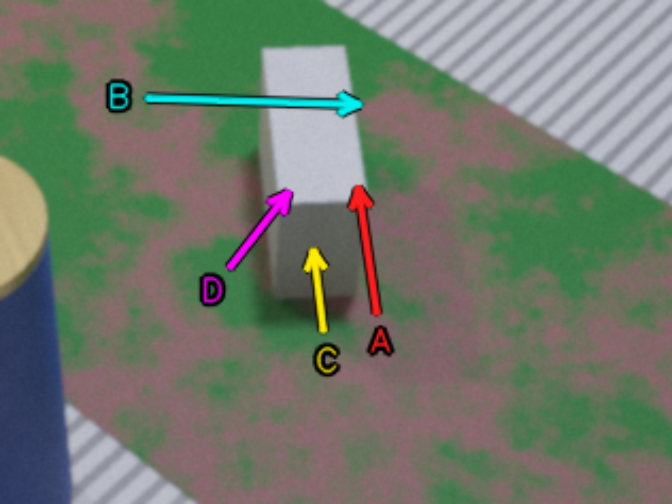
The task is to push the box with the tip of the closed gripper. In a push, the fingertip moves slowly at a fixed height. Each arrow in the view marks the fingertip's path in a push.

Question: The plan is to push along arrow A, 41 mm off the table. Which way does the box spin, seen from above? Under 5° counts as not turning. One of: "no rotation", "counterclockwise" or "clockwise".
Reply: counterclockwise
